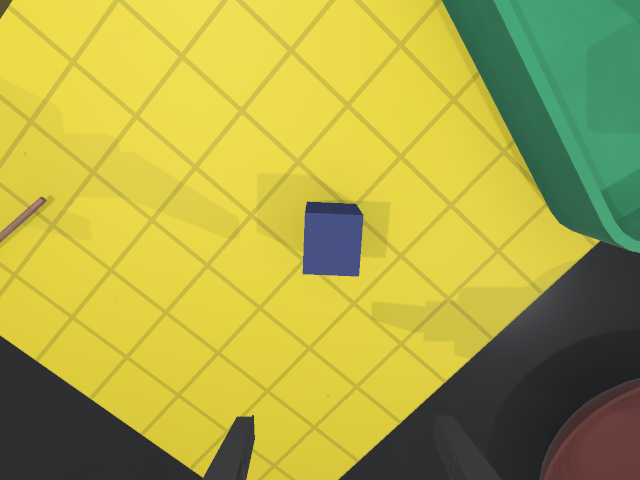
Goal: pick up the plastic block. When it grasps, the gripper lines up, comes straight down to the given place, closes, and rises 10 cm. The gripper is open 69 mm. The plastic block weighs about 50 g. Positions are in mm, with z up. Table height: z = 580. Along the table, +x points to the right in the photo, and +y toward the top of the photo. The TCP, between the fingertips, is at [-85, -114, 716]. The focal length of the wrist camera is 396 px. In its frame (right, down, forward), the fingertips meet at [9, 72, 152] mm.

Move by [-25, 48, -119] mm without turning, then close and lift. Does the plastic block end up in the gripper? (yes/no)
no

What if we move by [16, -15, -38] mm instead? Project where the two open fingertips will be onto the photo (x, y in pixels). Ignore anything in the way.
[301, 398] and [442, 397]

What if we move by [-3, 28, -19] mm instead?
[252, 336] and [418, 335]
